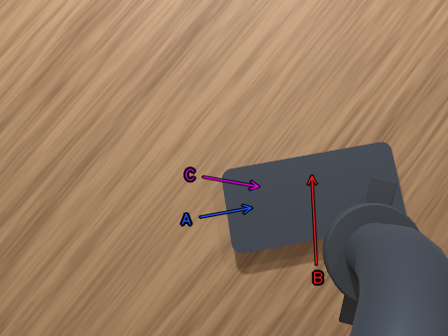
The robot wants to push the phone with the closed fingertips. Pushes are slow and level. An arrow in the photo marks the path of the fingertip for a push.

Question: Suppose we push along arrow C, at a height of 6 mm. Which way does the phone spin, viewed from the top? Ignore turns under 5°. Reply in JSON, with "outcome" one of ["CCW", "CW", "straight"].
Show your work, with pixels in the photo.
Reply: The push goes from (203, 176) to (258, 186).
In the photo, it goes mostly right.
The center of mass is at (313, 196).
The push's line passes through the center of mass.
Pushing right, through the center of mass, slides it with almost no turn.
Answer: {"outcome": "straight"}
